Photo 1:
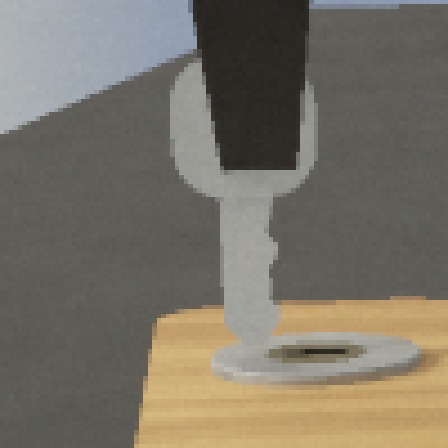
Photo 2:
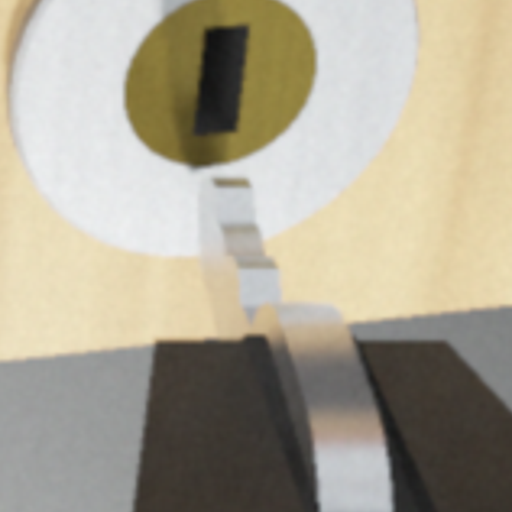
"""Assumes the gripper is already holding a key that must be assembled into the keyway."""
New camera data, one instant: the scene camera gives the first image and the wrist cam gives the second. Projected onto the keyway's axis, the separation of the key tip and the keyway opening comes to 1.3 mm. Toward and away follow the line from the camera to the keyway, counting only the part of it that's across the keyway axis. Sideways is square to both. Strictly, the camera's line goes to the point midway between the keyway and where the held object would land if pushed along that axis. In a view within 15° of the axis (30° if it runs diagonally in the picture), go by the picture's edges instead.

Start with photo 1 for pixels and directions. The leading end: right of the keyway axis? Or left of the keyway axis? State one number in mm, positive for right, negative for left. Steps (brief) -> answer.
Leading end at (255, 345), keyway at (316, 352)
Gap along the axis ≈ 1.3 mm
Pushed straight in, it lands at (255, 355)
Its miss has a component of 60.8 px left
Scale that way ≈ 7.43 px/mm
Offset = 60.8 / 7.43 = 8.2 mm
Answer: -8.2
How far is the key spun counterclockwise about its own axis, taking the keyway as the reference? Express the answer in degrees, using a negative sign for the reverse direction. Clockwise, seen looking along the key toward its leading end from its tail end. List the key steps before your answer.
Across its leading end, its midline runs from (246, 346) to (263, 345)
Matched to the keyway, that would run from (246, 346) to (263, 345)
So it's rolled about 0°
Answer: 0
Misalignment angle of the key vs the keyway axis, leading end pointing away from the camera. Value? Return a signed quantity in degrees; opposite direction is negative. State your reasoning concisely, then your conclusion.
If it were straight, the key would be seen about 78° from end-on
It's seen about 88° from end-on
Its tail end leans 88 - 78 = 10° farther from the camera, so its leading end points closer to the camera
Answer: -10
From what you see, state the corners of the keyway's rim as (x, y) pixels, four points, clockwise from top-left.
(285, 351), (347, 348), (347, 353), (285, 356)
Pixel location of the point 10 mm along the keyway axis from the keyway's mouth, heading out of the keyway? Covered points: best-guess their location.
(312, 280)
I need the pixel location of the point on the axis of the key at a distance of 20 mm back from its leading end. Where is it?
(247, 198)
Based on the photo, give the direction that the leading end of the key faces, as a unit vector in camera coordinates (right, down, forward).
[0.04, 1.00, 0.08]
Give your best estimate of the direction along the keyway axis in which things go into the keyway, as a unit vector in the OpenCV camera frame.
[0.01, 0.97, 0.25]
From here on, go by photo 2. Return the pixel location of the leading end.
(216, 194)
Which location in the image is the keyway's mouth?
(220, 80)
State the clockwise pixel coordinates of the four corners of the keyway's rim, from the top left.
(203, 27), (250, 23), (237, 132), (192, 136)
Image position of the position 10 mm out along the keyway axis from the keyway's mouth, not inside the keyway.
(274, 162)
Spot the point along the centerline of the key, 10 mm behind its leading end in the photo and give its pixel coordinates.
(242, 284)
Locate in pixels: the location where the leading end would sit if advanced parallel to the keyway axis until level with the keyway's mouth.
(210, 183)
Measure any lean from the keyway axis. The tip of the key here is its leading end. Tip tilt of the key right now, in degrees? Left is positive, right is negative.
-8°
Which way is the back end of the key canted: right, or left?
It's canted left.
